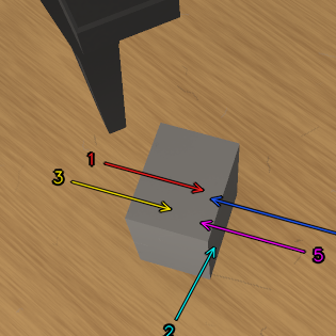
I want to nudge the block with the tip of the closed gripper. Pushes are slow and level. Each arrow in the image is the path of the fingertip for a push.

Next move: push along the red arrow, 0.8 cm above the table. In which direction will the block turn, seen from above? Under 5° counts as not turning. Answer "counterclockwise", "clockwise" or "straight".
clockwise
